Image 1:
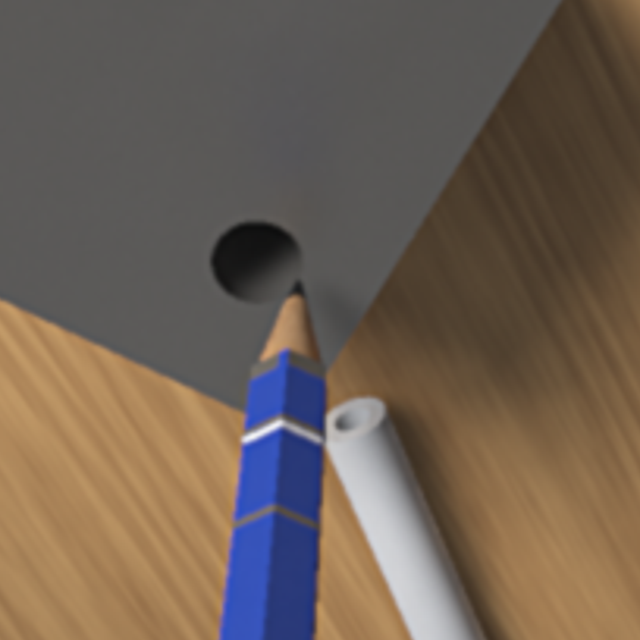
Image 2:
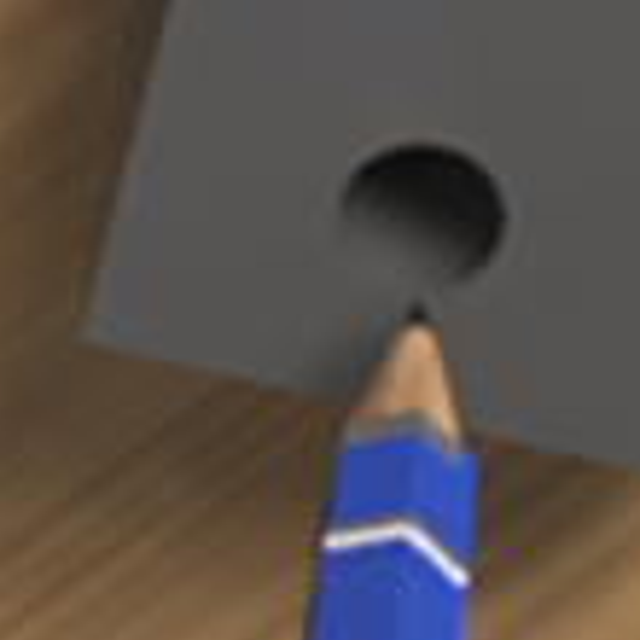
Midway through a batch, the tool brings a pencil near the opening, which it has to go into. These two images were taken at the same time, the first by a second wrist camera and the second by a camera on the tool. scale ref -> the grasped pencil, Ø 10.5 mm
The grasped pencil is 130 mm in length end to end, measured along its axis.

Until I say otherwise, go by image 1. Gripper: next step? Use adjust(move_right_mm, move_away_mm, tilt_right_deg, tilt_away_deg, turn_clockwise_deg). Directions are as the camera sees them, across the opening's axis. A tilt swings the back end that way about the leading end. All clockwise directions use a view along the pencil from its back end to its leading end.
adjust(-5.8, -1.1, 1, -5, 0)

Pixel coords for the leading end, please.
[298, 283]

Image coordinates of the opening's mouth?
[257, 262]

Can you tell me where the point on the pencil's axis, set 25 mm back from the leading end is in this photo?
[288, 396]

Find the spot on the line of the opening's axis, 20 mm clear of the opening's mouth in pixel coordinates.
[249, 336]

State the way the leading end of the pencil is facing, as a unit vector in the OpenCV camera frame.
[0.06, -0.46, 0.89]

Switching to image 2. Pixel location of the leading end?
[418, 308]

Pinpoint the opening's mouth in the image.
[420, 219]

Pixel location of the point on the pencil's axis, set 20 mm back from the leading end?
[401, 453]

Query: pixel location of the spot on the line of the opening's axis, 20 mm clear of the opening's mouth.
[430, 357]

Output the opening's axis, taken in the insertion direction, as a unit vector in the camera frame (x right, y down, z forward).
[0.00, -0.35, 0.94]

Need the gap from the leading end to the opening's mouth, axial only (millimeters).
3

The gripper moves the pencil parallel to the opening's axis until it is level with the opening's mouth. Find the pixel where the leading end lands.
[417, 288]

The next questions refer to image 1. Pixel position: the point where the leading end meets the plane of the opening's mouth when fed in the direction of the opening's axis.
[298, 272]
